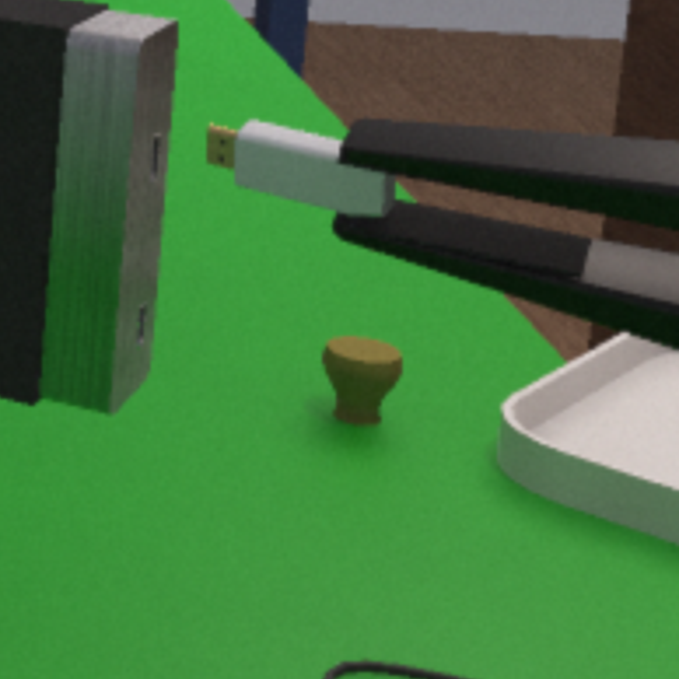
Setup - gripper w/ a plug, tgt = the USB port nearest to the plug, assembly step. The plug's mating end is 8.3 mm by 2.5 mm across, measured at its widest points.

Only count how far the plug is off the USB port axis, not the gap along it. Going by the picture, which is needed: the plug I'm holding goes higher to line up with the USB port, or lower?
lower
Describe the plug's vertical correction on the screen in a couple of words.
Move it down
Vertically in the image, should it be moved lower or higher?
Lower
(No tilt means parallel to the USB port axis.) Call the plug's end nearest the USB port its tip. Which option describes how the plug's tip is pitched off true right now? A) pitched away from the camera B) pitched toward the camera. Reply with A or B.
A
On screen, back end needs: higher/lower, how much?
Higher, 4.2°
